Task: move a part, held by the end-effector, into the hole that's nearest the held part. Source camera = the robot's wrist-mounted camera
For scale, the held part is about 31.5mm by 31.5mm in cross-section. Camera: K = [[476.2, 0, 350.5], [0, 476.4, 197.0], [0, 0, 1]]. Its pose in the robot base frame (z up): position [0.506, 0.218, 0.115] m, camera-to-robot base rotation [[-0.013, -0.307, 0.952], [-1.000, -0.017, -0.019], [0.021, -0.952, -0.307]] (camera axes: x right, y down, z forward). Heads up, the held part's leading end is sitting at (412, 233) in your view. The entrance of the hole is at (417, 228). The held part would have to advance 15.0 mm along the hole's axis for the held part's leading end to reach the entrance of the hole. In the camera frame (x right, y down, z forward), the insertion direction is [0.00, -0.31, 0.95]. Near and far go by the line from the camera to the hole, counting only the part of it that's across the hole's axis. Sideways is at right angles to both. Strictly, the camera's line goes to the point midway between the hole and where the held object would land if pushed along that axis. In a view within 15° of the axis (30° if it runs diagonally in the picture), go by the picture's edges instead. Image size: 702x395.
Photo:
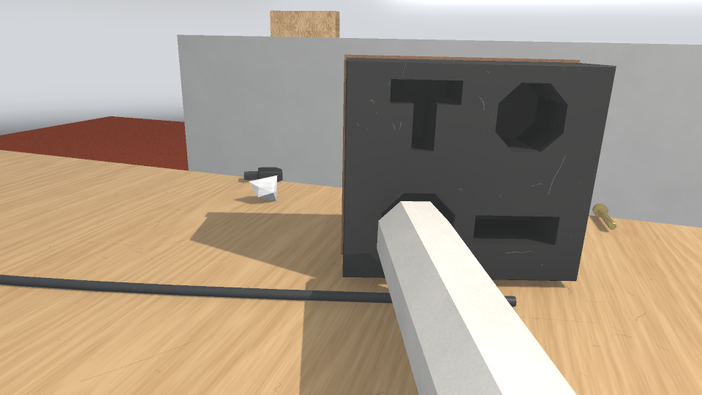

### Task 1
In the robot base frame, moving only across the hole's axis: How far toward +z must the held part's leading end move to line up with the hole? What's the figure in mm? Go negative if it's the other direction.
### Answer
-3.2
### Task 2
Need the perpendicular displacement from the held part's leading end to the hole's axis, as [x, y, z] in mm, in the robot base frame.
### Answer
[0.0, -4.4, -3.2]
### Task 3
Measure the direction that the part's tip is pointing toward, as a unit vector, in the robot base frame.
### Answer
[1.00, 0.05, 0.00]
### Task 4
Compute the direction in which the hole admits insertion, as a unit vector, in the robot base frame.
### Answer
[1.00, -0.01, 0.00]
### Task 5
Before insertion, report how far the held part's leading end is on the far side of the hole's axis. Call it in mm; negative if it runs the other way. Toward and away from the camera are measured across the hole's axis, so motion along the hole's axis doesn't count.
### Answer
-4.6
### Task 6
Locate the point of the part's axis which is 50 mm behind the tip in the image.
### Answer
(439, 288)
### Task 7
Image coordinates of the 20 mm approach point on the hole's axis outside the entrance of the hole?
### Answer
(423, 245)
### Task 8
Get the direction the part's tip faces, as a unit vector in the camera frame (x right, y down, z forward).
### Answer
[-0.06, -0.30, 0.95]
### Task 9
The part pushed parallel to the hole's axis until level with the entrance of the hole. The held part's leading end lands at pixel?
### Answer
(408, 222)
